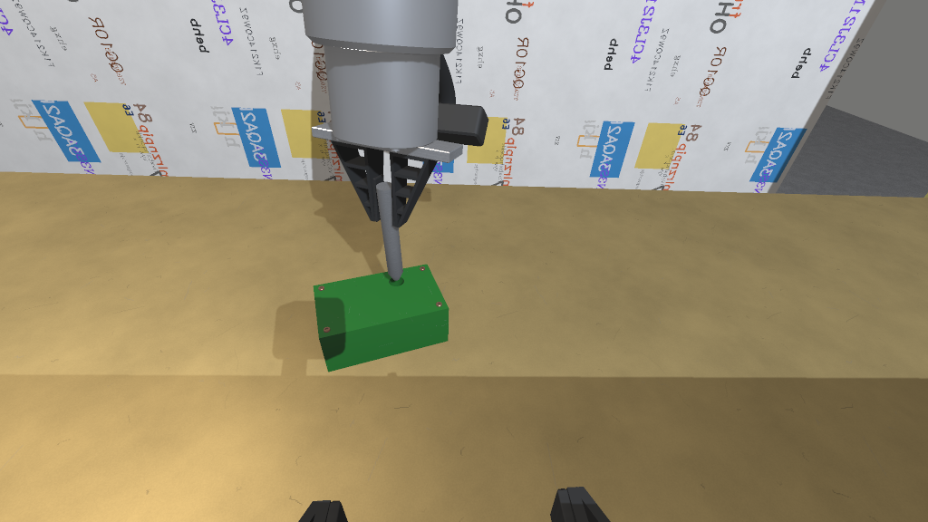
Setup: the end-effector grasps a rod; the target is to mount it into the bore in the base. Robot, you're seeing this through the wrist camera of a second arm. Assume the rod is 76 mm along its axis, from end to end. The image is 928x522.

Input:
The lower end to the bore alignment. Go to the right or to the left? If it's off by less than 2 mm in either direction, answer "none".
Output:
none
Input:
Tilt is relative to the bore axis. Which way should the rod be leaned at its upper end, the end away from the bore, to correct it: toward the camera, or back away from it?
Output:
Back away from it
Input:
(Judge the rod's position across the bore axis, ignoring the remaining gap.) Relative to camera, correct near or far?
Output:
Far
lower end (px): (396,278)
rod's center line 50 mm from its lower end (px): (389,221)
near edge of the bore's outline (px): (396,286)
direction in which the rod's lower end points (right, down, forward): [-0.03, 0.77, 0.64]
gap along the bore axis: 6.9 mm
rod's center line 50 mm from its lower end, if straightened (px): (391,219)
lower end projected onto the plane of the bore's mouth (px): (396,285)
